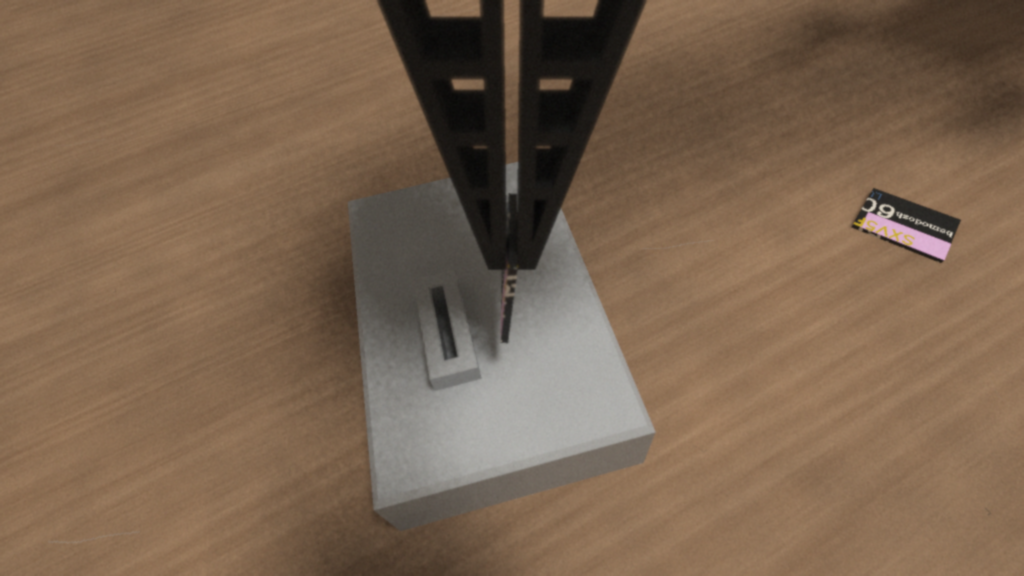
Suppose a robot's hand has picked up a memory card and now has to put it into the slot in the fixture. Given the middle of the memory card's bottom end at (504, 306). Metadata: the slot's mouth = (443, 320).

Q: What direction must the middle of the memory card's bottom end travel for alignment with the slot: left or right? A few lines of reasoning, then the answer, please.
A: Lower end at (504, 306), slot at (443, 320)
Gap along the axis ≈ 7.1 mm
Pushed straight in, it lands at (506, 320)
Its miss has a component of 61.5 px right
Scale that way ≈ 3.41 px/mm
Offset = 61.5 / 3.41 = 18.0 mm
=> left

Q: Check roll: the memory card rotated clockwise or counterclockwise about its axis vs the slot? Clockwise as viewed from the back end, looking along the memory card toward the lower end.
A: clockwise

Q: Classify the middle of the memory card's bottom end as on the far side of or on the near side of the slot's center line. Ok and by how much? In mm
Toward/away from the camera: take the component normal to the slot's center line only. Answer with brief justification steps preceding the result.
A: Lower end at (504, 306), slot at (443, 320)
Gap along the axis ≈ 7.1 mm
Pushed straight in, it lands at (506, 320)
Its miss has a component of 16.6 px to the near side
Scale that way ≈ 2.86 px/mm
Offset = 16.6 / 2.86 = 5.8 mm
=> near side, 5.8 mm

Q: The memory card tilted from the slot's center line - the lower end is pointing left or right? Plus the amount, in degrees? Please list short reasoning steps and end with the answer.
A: Lower end at (504, 306)
30 mm back along its center line: (512, 234)
If it were straight, that would be at (492, 237)
The difference has a component of 19.9 px right
At about 4.23 px/mm, that's 19.9 / 4.23 = 4.7 mm
Its back end leans asin(4.7 / 30) = 9° that way, so its lower end points left
=> left, 9°
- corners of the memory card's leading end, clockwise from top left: (501, 273), (508, 273), (508, 343), (500, 343)
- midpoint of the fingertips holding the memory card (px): (511, 252)
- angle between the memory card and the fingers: 5°
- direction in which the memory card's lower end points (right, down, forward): [-0.07, 0.60, 0.79]
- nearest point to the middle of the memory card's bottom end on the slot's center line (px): (438, 307)
